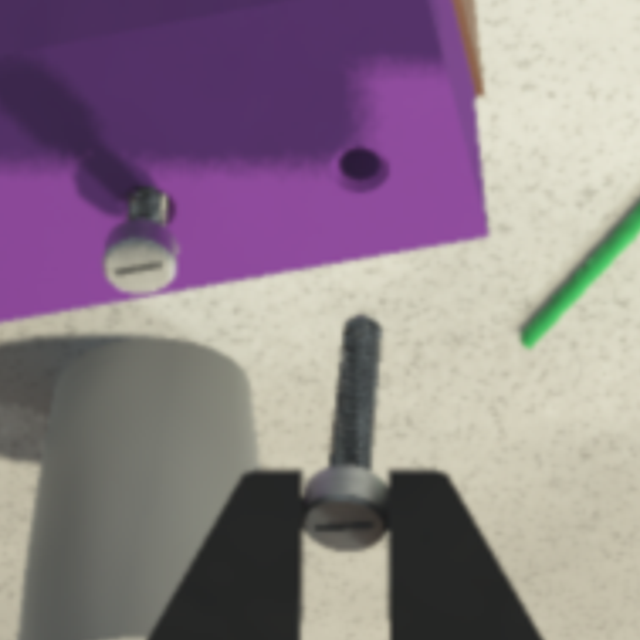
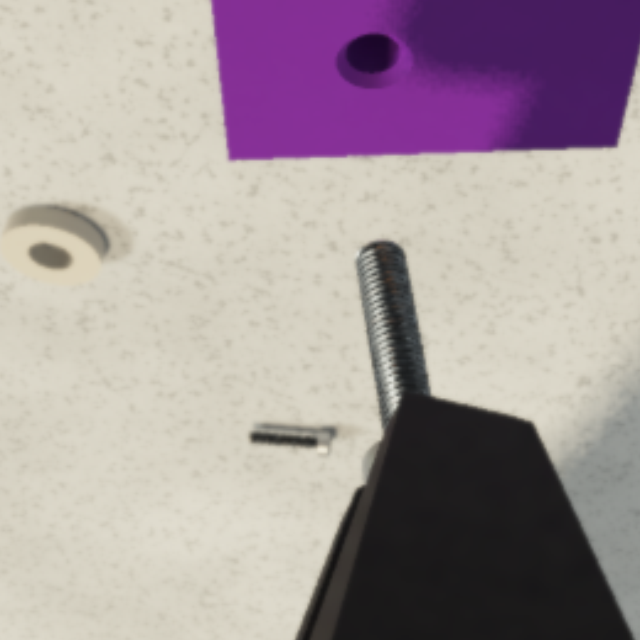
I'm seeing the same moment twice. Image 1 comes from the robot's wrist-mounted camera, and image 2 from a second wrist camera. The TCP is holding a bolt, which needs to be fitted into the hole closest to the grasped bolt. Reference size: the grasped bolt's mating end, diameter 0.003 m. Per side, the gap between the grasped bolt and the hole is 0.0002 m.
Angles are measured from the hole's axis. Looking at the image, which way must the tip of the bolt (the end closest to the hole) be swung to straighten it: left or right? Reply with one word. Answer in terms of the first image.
left
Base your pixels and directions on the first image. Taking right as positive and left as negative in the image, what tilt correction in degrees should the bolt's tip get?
-5°
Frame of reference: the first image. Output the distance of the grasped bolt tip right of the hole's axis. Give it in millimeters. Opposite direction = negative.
0.1
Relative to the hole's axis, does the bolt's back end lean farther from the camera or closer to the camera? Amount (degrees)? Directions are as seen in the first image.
Farther, 1°
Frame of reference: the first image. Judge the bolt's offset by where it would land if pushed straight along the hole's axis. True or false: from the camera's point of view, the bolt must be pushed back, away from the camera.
False
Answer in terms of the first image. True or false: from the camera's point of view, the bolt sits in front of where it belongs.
False
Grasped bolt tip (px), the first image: (362, 328)
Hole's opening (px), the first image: (359, 169)
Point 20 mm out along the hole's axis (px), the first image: (361, 357)
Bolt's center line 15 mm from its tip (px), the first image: (346, 499)
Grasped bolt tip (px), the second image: (380, 256)
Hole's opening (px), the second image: (374, 61)
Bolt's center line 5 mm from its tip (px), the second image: (391, 321)
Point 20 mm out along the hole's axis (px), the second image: (419, 318)
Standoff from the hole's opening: 15.6 mm
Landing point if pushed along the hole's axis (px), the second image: (348, 59)
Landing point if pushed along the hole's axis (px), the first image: (361, 185)
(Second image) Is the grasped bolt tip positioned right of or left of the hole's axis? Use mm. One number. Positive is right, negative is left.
-1.6
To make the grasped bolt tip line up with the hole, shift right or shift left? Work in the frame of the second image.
Right
